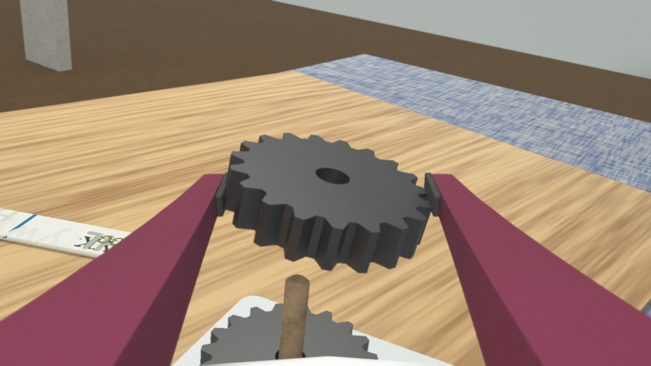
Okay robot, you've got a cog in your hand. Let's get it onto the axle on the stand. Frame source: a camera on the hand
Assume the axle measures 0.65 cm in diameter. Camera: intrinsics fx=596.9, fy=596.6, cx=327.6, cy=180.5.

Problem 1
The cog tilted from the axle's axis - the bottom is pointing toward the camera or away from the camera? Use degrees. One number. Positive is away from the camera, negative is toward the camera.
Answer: 1

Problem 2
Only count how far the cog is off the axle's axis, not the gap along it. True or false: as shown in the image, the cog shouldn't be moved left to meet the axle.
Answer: False

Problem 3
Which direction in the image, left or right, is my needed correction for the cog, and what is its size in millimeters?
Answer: Left, 5 mm
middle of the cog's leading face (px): (323, 213)
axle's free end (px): (297, 278)
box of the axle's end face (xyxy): [289, 274, 306, 283]
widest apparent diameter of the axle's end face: 16 px
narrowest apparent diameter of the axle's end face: 9 px
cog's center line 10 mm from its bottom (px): (332, 177)
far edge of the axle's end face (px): (298, 274)
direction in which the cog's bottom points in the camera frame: [-0.23, 0.88, 0.42]
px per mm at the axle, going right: 3.9
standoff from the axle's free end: 19 mm
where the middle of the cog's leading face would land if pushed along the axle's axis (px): (315, 279)
